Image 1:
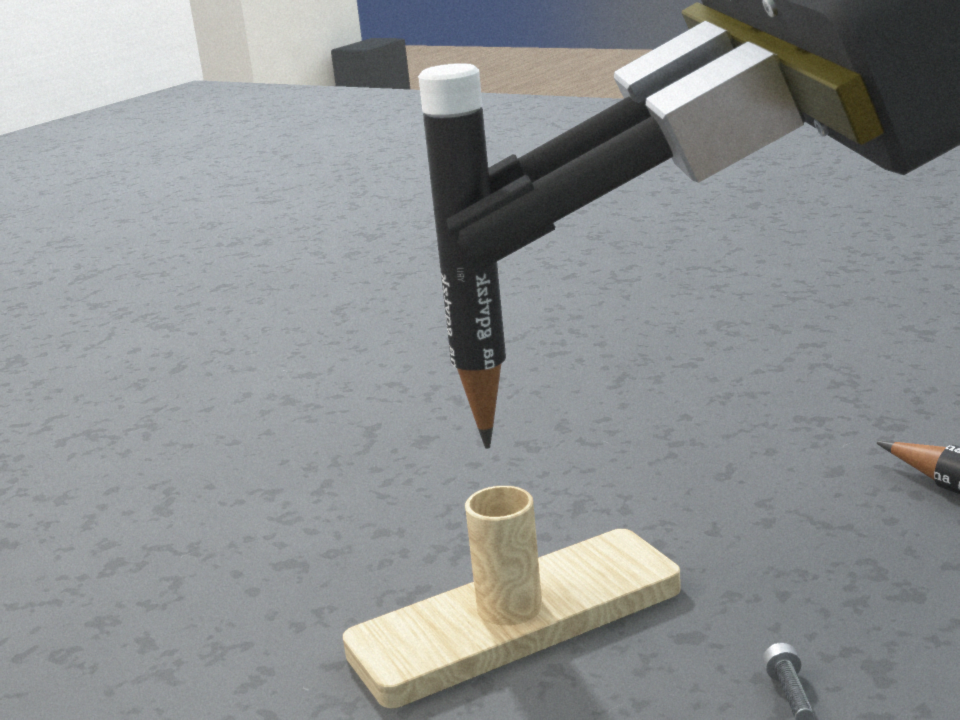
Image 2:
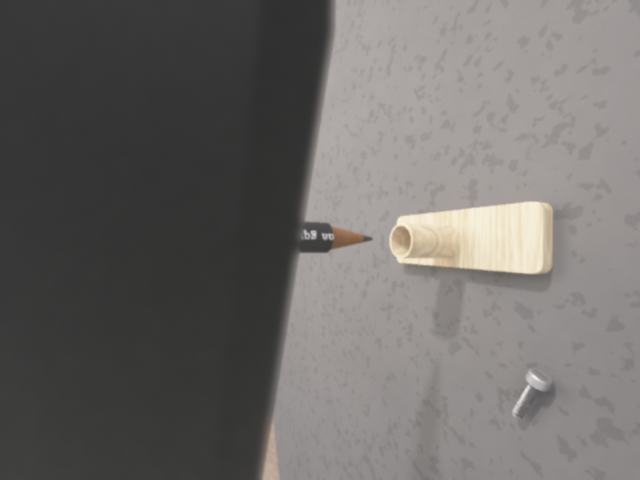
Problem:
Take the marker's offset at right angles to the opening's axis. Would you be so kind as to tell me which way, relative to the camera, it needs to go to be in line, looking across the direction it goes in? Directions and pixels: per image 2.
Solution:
Toward the camera
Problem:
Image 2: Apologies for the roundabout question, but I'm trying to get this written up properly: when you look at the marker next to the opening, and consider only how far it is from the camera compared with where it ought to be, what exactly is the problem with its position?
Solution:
It's too far from the camera
